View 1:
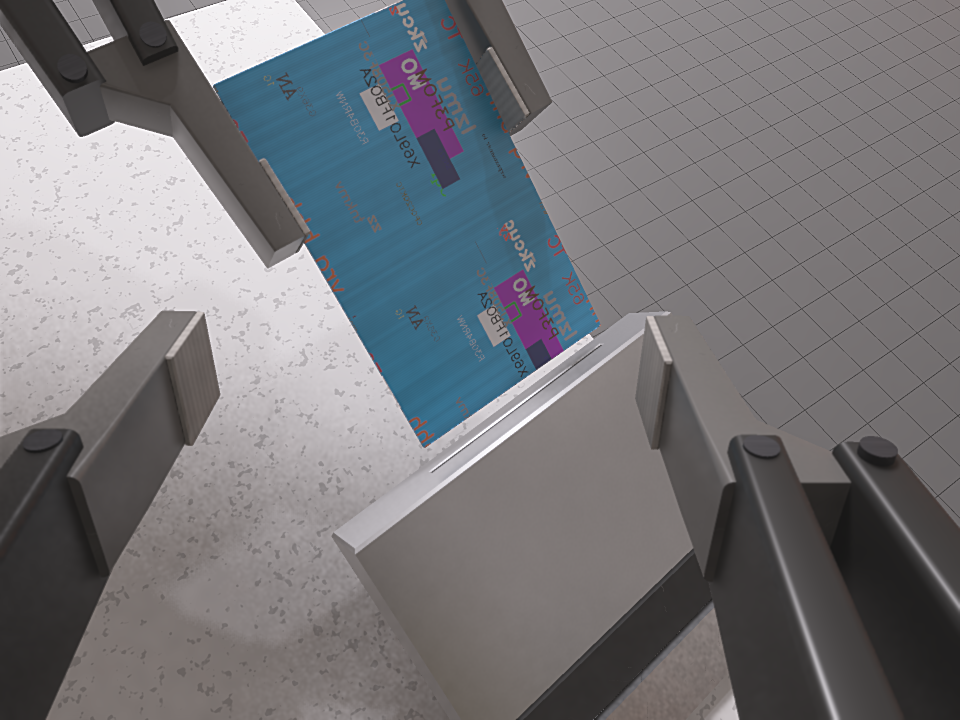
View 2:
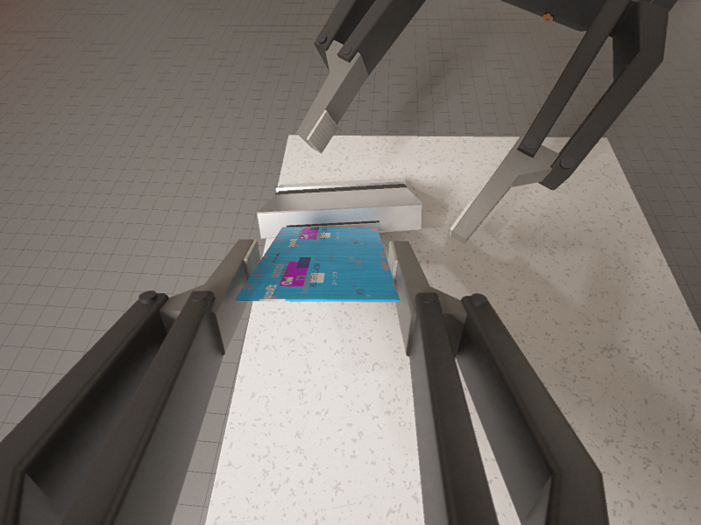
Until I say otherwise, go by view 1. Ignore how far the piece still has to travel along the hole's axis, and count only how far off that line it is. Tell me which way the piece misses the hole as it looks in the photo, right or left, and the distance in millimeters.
Right, 1 millimeter
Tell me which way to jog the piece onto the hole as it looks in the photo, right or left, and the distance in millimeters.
Left, 1 millimeter
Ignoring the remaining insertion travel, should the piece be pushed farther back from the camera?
No.
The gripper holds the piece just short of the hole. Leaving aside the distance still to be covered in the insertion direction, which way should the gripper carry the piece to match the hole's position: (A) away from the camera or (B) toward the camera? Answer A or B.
B
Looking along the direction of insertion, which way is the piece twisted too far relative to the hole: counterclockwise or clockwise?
clockwise
